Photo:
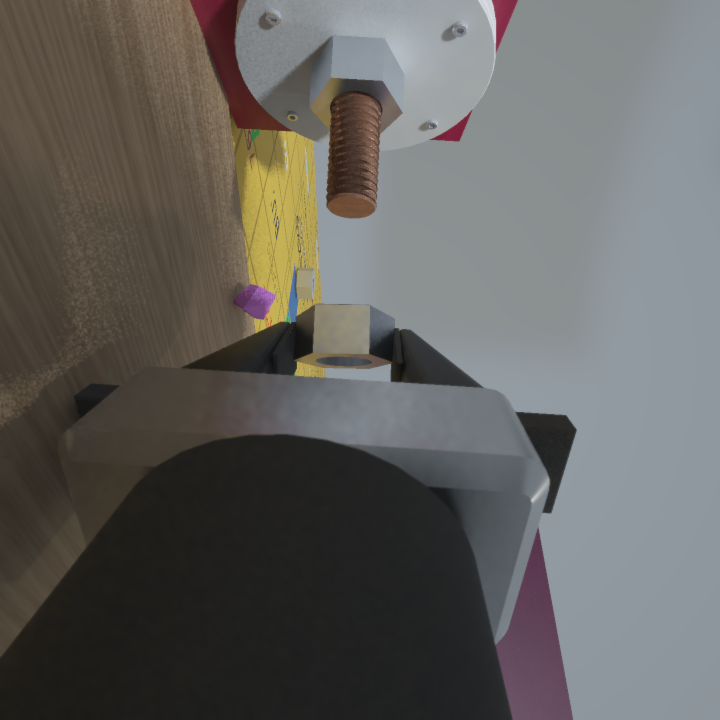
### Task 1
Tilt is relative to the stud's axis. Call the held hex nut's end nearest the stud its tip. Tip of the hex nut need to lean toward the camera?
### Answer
Yes

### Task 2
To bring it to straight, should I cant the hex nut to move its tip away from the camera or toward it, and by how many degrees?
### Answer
Tip toward the camera, 4°

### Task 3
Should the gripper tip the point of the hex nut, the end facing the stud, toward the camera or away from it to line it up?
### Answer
Toward the camera
